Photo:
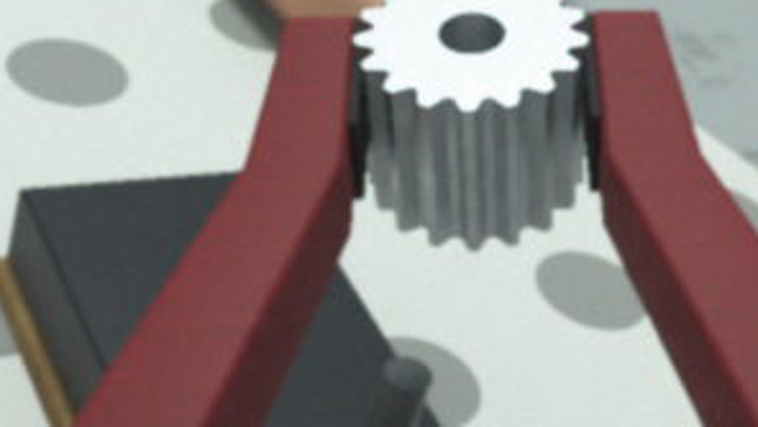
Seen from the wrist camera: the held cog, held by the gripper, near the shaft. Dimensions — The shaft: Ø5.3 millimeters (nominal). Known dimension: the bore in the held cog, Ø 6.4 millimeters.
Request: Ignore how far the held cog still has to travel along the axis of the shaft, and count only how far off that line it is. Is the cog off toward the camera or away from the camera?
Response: away from the camera
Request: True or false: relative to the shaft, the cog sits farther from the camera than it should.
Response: True
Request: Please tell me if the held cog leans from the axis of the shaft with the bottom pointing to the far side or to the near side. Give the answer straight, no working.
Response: far side
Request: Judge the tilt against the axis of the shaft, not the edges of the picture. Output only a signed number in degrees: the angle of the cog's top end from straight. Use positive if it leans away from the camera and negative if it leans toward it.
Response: -13
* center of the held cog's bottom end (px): (477, 173)
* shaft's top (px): (408, 373)
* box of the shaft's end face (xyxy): [384, 356, 432, 391]
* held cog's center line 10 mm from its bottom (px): (474, 98)
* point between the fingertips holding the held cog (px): (474, 52)
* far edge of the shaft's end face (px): (414, 358)
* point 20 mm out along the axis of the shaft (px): (461, 229)
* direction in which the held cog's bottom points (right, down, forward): [-0.03, 0.75, 0.66]
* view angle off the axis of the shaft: 49°
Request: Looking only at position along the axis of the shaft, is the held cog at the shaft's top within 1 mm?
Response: no
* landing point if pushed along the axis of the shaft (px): (409, 358)
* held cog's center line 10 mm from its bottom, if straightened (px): (506, 92)
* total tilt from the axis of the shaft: 20°
